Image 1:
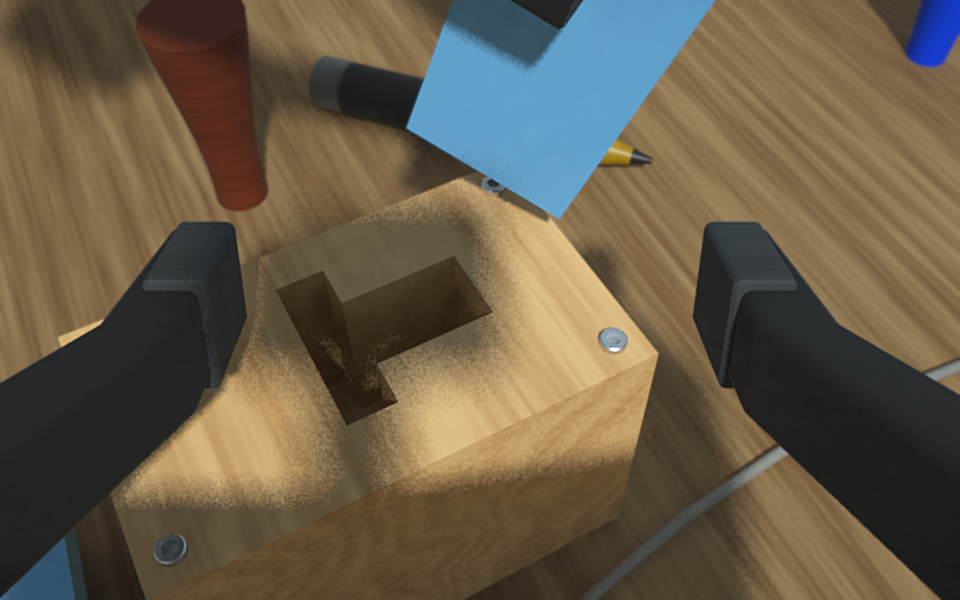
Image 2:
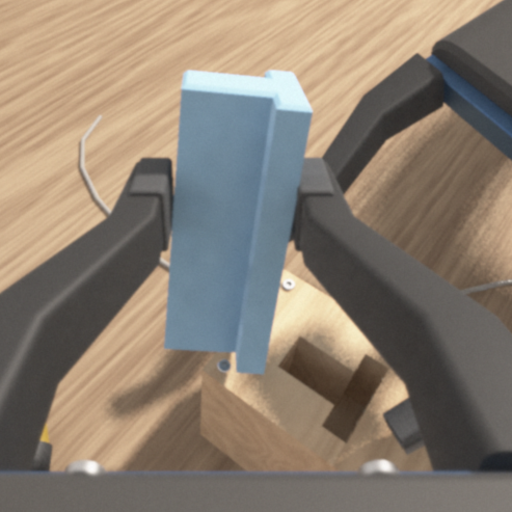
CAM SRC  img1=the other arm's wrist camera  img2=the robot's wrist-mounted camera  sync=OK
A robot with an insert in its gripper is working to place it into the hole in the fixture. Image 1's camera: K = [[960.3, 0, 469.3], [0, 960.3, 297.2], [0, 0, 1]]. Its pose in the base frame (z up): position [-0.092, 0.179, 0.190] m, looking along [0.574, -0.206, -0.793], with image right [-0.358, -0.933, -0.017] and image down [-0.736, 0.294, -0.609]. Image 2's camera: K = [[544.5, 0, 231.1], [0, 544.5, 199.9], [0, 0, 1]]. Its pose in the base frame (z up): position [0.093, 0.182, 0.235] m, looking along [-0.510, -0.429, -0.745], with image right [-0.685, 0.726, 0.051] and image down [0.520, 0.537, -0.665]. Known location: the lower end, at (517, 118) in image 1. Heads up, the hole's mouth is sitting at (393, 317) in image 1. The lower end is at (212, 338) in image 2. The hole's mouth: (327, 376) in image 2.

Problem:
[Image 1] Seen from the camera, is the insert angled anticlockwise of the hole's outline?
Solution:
Yes
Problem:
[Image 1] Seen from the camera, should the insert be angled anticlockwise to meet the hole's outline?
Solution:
No
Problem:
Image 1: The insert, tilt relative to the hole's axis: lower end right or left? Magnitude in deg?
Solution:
16 degrees left
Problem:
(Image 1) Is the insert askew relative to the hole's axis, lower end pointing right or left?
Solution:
Left
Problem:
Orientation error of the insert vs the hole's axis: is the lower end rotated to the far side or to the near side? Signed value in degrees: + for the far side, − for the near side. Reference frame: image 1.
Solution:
13
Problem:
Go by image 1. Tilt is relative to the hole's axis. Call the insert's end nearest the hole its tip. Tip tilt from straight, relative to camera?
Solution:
13° away from the camera.
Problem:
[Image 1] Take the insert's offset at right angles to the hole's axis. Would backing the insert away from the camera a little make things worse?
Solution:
Yes
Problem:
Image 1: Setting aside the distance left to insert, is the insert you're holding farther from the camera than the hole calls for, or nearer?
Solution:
Farther
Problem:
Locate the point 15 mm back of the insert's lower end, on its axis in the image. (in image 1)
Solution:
(544, 67)
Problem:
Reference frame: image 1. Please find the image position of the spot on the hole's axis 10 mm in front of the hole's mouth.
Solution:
(388, 282)
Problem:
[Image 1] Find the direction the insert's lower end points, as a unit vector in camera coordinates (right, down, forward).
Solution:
[-0.27, 0.41, 0.87]
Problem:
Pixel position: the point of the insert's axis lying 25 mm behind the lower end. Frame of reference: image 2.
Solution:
(220, 276)
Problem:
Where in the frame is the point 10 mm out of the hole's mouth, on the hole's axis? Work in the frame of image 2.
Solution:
(333, 363)
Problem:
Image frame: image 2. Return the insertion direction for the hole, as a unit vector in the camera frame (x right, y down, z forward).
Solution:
[-0.05, 0.66, 0.75]
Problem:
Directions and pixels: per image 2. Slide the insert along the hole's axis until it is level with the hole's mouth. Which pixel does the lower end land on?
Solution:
(211, 359)
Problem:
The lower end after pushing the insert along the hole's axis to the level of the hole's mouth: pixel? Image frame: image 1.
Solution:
(515, 177)
